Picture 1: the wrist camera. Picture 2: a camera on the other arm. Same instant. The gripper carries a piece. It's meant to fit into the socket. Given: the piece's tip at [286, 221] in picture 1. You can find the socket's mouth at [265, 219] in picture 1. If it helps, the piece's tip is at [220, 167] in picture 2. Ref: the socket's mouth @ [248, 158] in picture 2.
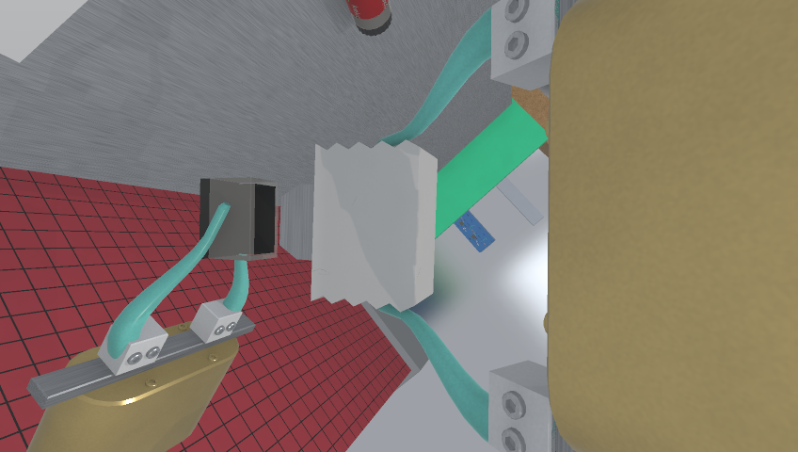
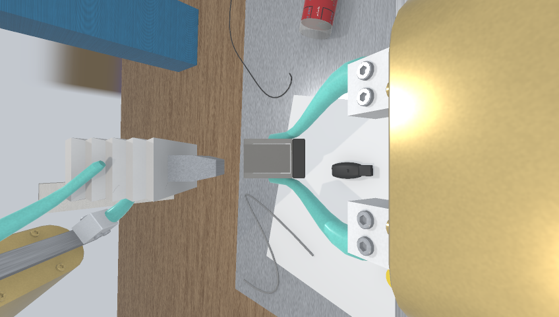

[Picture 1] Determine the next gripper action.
Shift the piece 0.6 mm toward the top of the picture and 4.7 mm away from the viewer. Then guide it straight in.
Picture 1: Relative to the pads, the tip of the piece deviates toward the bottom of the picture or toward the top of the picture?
up
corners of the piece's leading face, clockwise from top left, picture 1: [280, 197], [293, 198], [291, 244], [279, 245]
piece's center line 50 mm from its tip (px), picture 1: [397, 225]
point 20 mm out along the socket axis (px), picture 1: [303, 220]
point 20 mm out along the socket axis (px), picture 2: [211, 158]
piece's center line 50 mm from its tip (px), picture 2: [127, 167]
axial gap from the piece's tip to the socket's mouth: 15.0 mm
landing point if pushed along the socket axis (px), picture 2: [248, 167]
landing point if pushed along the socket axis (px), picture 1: [257, 220]
